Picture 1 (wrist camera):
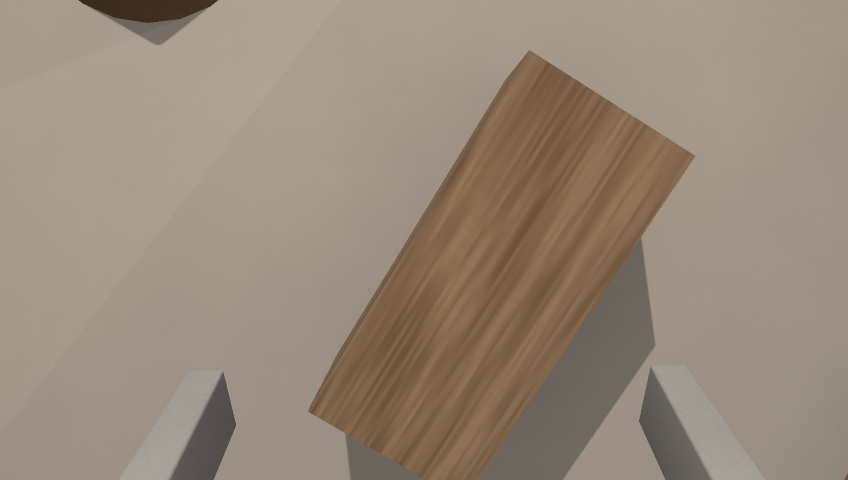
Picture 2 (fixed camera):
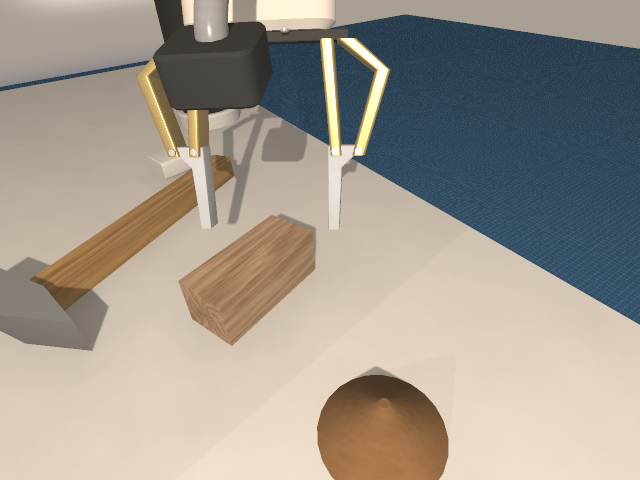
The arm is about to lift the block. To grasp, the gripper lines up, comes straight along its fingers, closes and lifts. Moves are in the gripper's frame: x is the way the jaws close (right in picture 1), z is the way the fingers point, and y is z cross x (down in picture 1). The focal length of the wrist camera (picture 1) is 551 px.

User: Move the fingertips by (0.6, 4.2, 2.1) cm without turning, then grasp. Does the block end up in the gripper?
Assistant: No

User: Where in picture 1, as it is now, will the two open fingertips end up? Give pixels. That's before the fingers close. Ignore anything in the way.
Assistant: (306, 461) and (615, 458)

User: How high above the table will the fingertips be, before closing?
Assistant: 1.4 cm

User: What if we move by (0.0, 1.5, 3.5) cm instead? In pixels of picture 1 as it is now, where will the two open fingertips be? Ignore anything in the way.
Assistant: (280, 349) and (589, 345)
